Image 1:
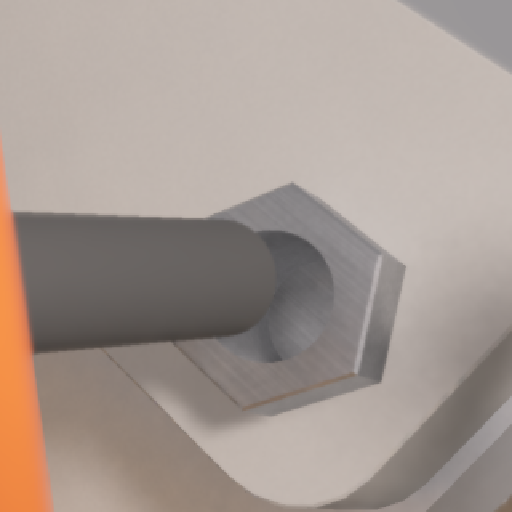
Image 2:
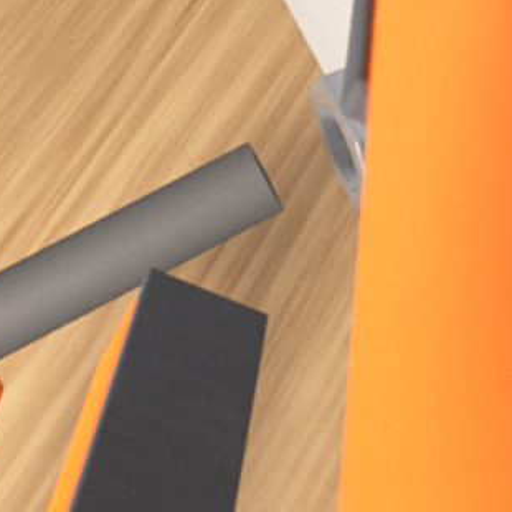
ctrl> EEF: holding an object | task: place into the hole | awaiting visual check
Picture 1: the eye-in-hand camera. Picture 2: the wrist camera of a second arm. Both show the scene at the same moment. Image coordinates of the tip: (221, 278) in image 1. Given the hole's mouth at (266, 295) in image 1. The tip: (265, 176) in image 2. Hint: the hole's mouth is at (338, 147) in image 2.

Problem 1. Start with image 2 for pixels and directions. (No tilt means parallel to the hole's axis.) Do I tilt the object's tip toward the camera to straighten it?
No.
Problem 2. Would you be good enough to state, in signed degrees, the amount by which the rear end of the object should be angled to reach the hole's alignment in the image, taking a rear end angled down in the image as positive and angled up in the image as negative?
-6°
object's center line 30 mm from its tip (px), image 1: (54, 282)
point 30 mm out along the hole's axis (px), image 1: (155, 253)
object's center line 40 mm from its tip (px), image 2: (44, 291)
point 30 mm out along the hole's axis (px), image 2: (167, 216)
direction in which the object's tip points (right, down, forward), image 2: [0.88, -0.46, 0.07]
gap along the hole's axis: 13.1 mm
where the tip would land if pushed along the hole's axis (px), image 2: (338, 147)
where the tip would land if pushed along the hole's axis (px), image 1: (265, 295)
